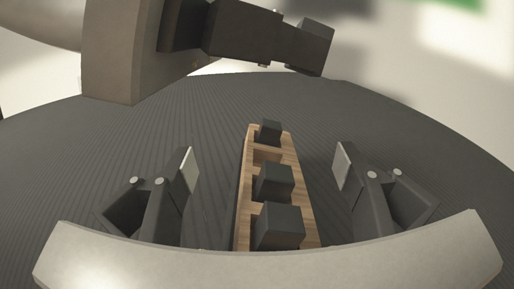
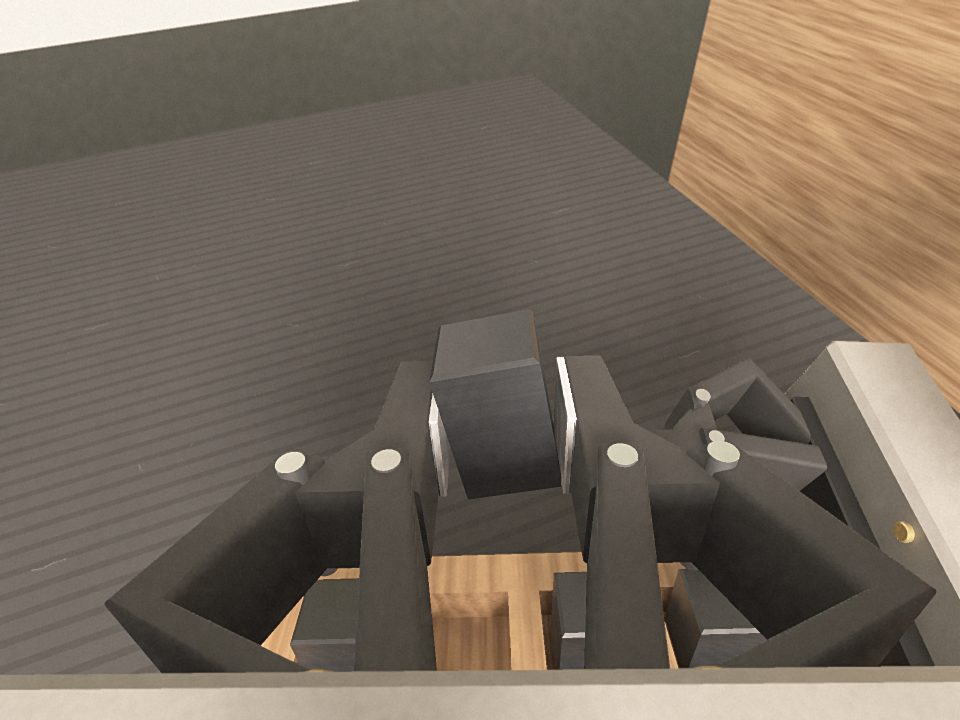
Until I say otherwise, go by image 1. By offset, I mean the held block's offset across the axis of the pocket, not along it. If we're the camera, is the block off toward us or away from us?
toward us
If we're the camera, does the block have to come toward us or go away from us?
away from us
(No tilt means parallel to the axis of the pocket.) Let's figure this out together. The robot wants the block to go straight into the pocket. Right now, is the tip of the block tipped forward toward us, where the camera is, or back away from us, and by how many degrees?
Forward toward us, 10 degrees.
